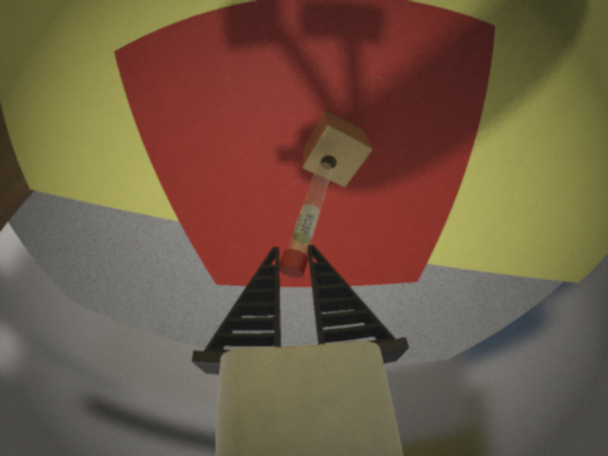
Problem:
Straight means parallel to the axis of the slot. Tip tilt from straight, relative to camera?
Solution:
9° toward the camera.
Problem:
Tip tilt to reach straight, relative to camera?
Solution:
9° away from the camera.
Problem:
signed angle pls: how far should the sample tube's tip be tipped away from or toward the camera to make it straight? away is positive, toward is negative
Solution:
+9°
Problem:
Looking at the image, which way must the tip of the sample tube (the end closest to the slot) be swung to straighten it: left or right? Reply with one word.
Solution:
left
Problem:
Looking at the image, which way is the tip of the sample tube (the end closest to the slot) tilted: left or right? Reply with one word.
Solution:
right
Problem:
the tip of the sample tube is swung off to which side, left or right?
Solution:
right
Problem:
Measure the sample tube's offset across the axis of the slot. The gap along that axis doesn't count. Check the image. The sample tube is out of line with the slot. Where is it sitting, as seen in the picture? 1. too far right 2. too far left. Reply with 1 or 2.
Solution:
2
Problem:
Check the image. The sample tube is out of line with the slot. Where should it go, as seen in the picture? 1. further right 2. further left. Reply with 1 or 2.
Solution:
1
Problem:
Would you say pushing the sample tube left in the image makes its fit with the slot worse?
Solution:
Yes
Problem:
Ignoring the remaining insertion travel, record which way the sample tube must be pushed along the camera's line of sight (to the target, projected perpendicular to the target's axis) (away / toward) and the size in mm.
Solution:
Away, 4.5 mm
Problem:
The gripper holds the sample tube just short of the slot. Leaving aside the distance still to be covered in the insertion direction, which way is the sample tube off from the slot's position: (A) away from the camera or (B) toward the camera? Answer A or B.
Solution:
B
